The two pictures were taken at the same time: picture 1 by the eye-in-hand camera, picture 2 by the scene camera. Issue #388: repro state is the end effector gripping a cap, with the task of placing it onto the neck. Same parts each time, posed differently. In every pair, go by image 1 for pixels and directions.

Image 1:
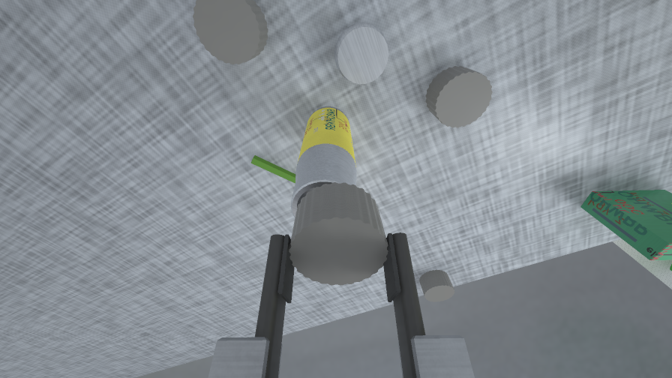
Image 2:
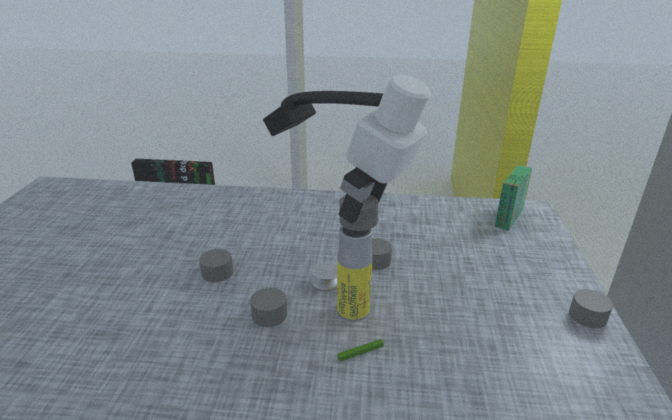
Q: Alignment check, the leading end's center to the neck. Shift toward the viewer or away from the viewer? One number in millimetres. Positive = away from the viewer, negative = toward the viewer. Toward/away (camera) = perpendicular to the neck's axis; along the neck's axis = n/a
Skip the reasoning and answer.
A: +1
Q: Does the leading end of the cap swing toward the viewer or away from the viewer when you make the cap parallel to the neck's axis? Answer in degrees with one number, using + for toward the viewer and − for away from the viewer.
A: +2
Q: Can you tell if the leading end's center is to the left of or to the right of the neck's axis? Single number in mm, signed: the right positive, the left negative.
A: +7
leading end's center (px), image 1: (337, 217)
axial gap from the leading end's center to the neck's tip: 8 mm

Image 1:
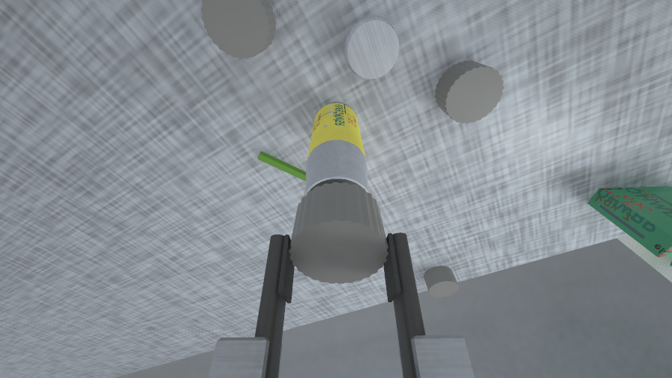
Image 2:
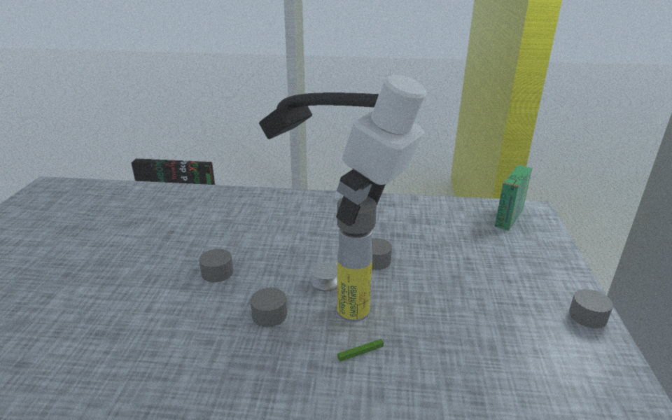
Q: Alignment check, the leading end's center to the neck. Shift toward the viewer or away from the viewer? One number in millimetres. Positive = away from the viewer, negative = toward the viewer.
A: 0
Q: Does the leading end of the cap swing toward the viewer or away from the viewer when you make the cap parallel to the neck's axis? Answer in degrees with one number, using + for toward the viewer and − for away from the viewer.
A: 0
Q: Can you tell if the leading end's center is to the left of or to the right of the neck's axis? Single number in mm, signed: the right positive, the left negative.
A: 0
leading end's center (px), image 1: (338, 215)
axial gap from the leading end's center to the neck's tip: 8 mm

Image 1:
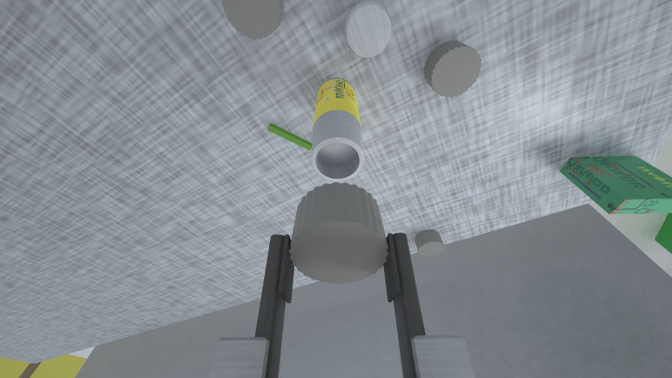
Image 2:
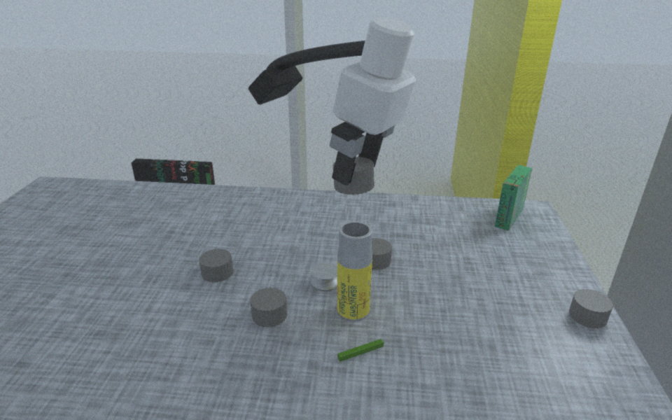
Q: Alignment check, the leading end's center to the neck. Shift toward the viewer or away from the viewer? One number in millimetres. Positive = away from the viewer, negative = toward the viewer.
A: +3
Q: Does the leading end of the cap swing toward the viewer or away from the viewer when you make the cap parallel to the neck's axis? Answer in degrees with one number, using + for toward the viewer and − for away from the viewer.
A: +5
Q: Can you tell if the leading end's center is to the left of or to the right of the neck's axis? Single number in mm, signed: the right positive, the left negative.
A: 0
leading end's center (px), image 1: (338, 215)
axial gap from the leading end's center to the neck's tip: 56 mm

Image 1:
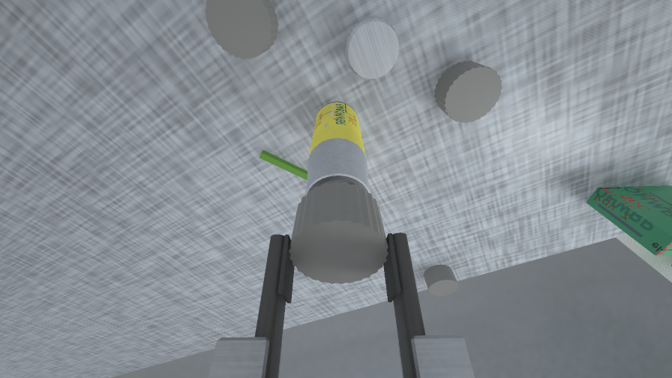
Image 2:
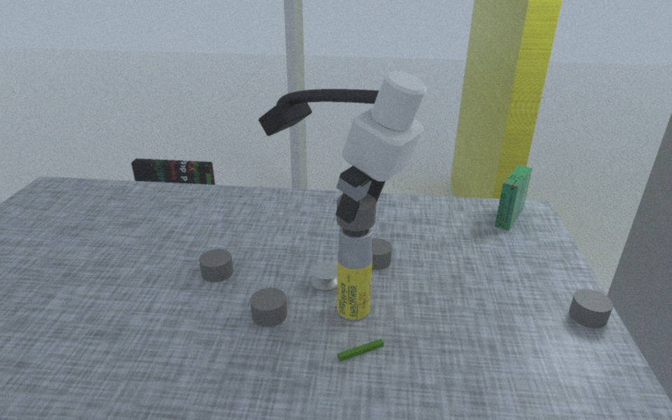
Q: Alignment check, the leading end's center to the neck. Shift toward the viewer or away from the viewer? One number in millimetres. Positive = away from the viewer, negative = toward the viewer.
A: 0
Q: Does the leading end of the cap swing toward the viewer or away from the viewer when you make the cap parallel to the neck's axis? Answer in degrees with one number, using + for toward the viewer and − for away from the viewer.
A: 0
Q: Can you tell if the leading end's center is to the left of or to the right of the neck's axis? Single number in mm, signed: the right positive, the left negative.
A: 0
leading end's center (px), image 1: (338, 215)
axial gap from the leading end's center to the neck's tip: 12 mm

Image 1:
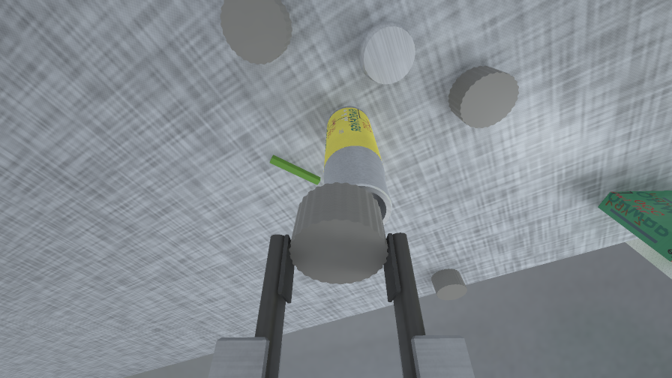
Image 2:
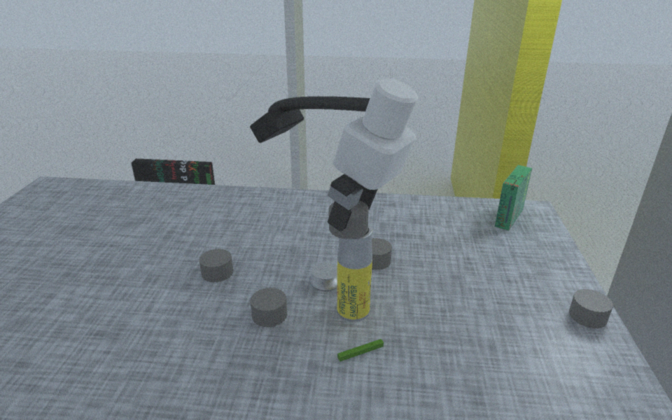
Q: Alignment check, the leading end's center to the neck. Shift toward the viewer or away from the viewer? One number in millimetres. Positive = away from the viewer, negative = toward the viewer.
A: +4
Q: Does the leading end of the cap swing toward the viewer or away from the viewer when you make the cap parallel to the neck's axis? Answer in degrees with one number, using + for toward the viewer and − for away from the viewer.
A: +1
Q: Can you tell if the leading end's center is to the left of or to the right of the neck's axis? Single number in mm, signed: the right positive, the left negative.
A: -11
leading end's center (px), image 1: (339, 216)
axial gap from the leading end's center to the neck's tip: 6 mm

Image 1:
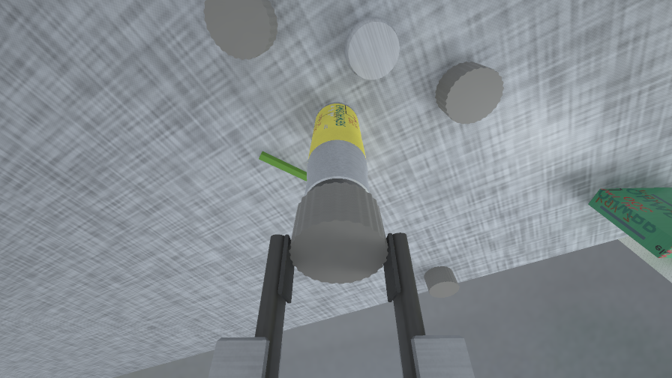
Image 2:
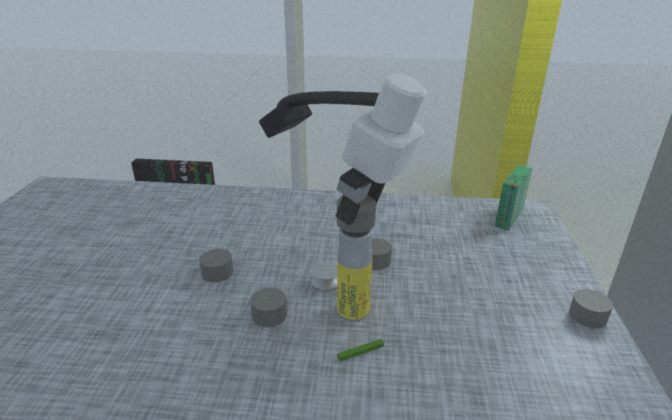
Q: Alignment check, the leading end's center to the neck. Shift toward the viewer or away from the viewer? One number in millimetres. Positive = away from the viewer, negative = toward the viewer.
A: 0
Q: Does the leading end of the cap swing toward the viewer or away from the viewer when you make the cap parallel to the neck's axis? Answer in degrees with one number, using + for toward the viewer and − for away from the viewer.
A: 0
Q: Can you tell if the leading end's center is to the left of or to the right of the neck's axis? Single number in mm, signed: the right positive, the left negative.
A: 0
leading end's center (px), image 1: (338, 215)
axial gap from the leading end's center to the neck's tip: 9 mm
